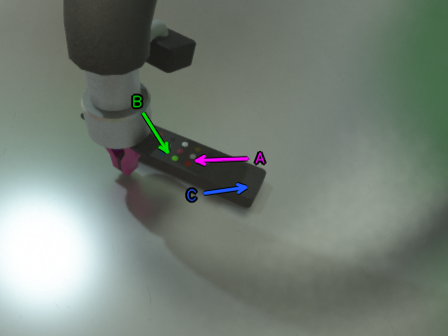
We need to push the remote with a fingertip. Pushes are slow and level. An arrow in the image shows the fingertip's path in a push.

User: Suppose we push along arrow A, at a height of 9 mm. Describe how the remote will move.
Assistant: It slides, and turns clockwise by about 10° (seen from above).
